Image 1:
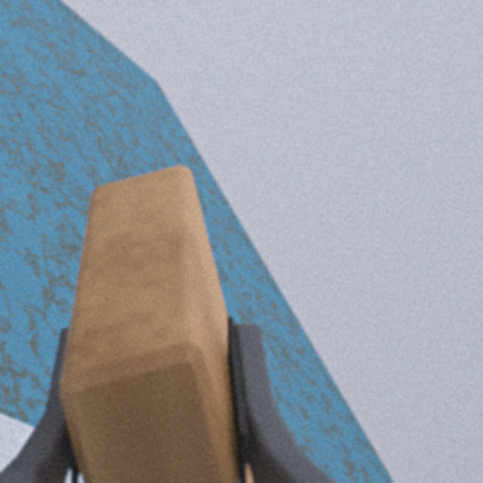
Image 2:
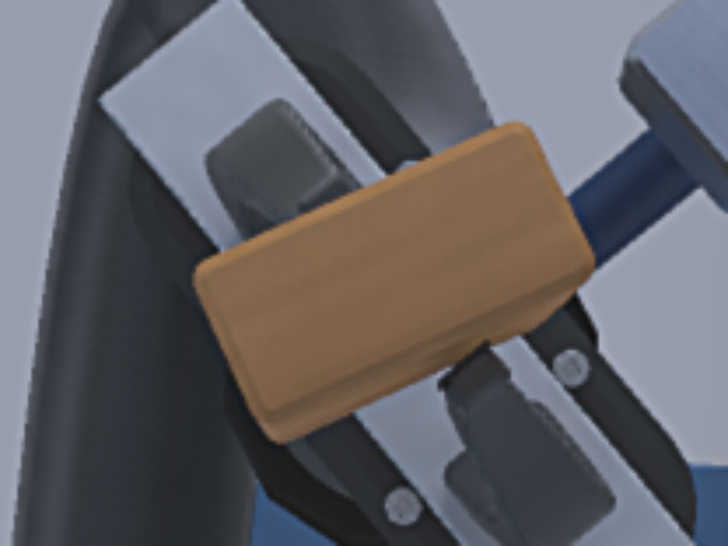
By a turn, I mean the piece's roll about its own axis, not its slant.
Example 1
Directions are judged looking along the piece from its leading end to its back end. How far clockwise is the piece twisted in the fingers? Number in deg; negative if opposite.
15
